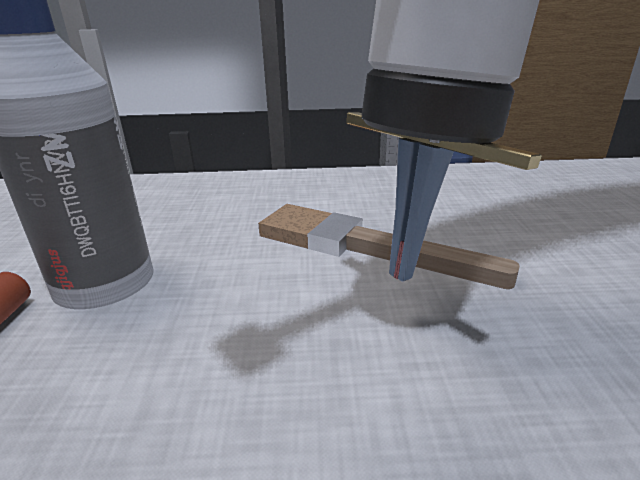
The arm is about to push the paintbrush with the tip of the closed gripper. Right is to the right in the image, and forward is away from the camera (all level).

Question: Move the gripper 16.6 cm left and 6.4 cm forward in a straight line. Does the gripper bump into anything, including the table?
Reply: Yes
